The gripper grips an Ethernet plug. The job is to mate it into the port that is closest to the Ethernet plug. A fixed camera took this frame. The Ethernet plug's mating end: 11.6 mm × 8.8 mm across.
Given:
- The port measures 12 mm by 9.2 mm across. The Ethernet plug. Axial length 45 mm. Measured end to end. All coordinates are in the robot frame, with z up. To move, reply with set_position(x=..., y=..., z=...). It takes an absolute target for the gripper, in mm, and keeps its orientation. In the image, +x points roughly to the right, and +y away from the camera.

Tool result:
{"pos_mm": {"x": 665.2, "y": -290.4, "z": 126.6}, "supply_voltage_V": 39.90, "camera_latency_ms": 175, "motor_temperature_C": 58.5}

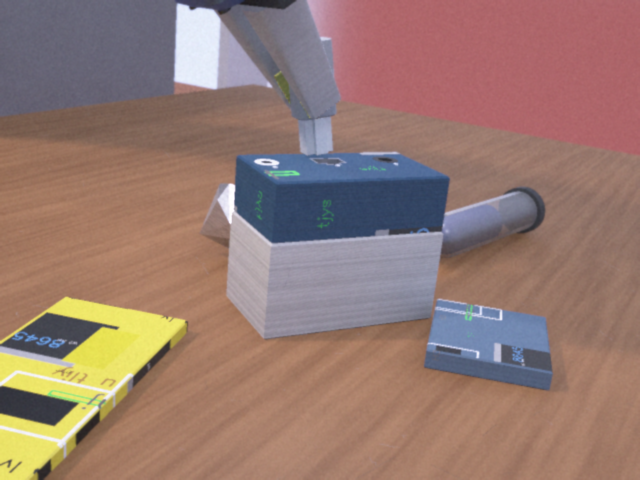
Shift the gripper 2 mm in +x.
set_position(x=667.2, y=-290.4, z=126.6)
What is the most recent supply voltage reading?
39.90 V
